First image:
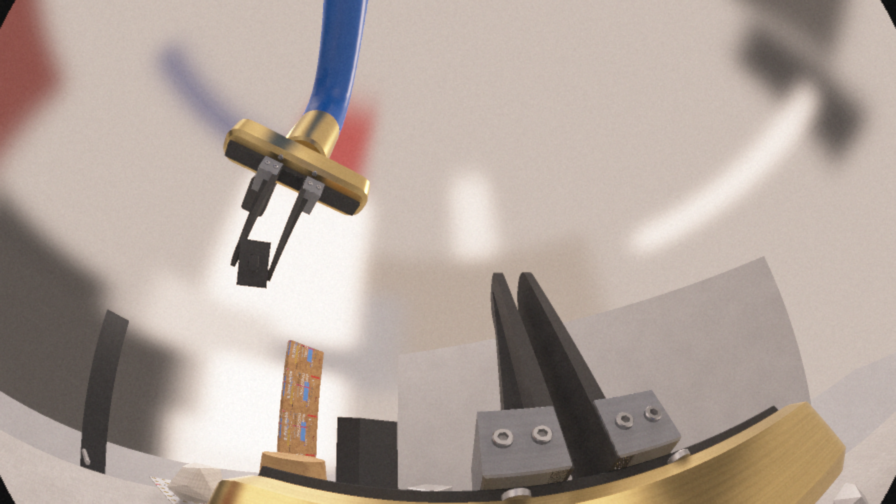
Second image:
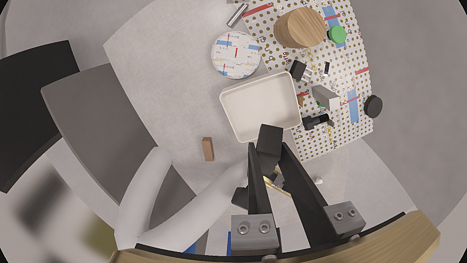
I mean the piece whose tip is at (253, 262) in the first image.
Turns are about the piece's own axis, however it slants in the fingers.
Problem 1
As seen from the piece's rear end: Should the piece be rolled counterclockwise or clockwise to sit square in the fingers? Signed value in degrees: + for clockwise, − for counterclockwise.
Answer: -14.6
